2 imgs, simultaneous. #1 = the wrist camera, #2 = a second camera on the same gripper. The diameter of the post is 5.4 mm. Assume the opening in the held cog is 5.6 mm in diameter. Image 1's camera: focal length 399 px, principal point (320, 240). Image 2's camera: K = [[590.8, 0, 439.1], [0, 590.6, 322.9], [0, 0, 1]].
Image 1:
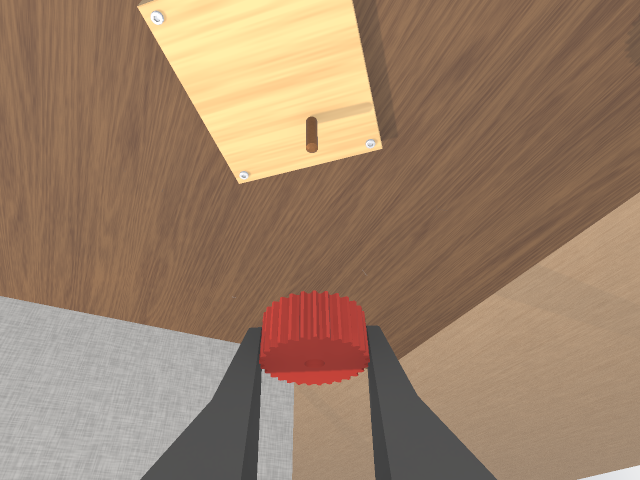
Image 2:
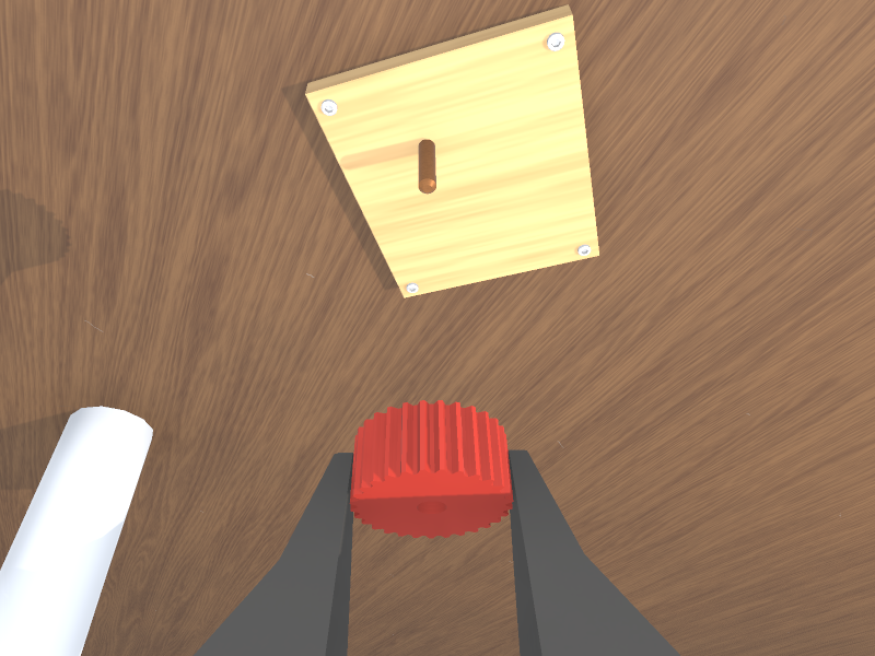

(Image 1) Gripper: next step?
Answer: It's lined up and straight, so guide it straight on.
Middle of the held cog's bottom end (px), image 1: (314, 319)
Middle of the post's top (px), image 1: (311, 149)
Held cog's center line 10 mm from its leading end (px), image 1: (314, 351)
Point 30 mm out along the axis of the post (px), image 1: (312, 196)
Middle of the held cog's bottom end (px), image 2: (430, 441)
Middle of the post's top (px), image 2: (427, 188)
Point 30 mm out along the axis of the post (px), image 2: (428, 258)
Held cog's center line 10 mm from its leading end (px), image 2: (431, 488)
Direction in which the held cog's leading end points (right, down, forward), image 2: [-0.02, -0.76, 0.65]
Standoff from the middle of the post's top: 84 mm
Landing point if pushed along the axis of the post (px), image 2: (427, 188)
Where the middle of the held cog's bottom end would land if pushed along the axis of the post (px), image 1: (311, 149)
